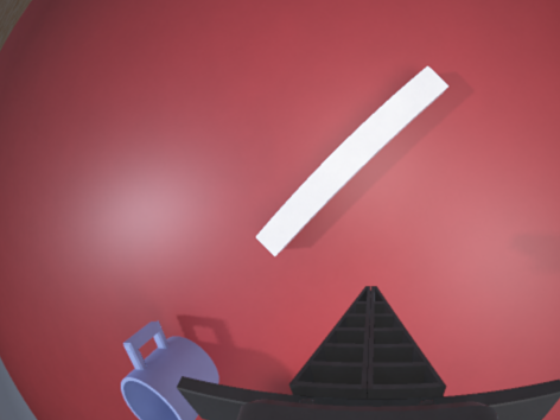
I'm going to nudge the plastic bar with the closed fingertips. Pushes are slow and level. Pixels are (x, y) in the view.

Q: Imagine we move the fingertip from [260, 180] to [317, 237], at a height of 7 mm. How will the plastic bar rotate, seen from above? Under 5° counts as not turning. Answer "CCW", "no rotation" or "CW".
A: CCW
